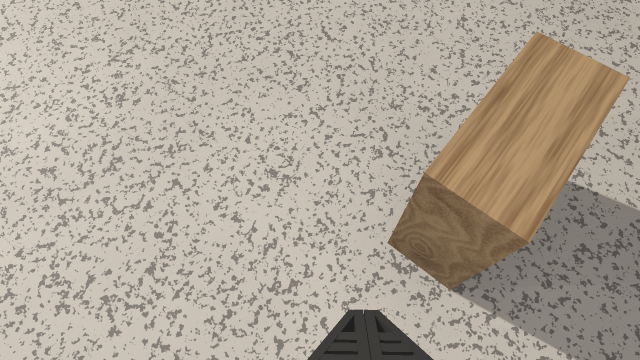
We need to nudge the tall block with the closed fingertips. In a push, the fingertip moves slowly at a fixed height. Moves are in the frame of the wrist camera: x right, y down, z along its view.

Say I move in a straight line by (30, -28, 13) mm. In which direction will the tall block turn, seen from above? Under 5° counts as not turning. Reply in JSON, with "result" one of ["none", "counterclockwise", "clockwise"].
{"result": "none"}

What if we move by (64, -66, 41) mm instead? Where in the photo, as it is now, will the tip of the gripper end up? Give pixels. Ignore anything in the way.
(527, 96)
